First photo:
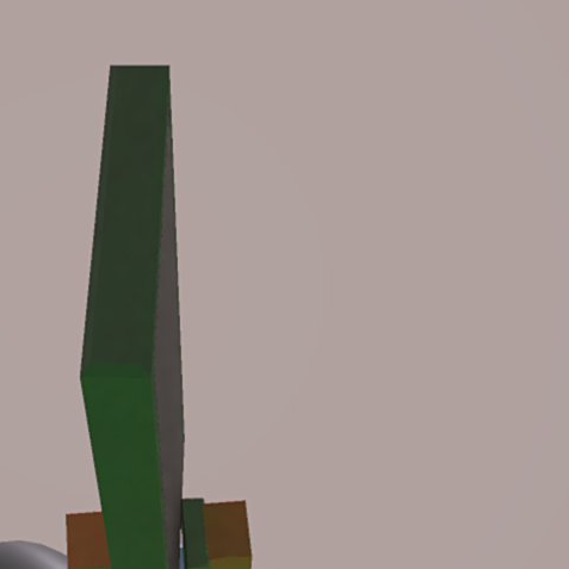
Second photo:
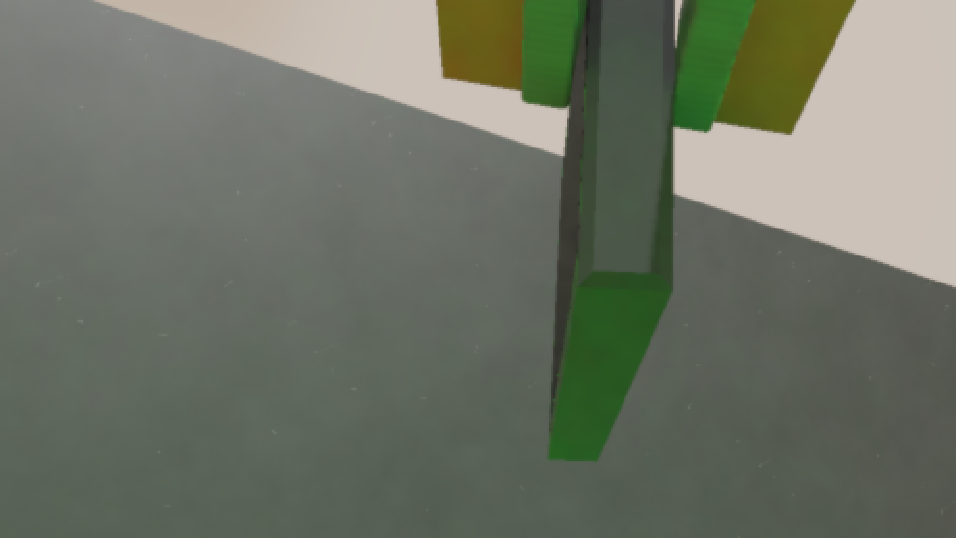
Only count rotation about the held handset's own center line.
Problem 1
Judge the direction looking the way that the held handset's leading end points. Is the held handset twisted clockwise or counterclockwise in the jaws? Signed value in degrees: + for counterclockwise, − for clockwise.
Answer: 7
